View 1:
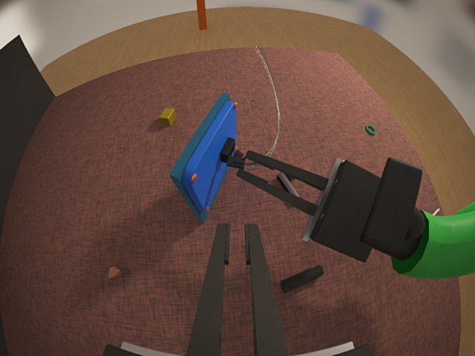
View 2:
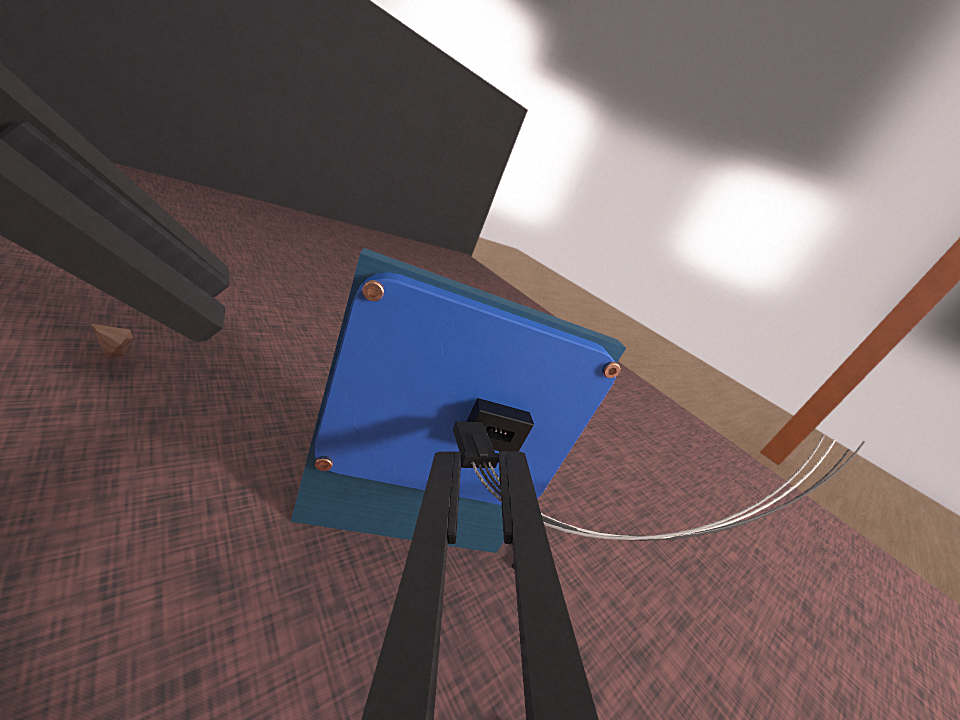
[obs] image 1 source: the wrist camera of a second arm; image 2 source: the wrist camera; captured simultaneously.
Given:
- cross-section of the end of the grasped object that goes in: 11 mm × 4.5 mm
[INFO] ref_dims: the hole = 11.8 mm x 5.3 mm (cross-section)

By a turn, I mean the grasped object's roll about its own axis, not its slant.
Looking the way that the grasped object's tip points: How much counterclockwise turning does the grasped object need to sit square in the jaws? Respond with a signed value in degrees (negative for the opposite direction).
17

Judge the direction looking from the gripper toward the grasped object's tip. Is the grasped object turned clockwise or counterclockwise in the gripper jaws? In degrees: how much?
Clockwise, 17°

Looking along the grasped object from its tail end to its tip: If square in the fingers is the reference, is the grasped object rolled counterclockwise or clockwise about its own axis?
Clockwise

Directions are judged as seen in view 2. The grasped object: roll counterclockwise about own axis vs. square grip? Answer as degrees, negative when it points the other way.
-17
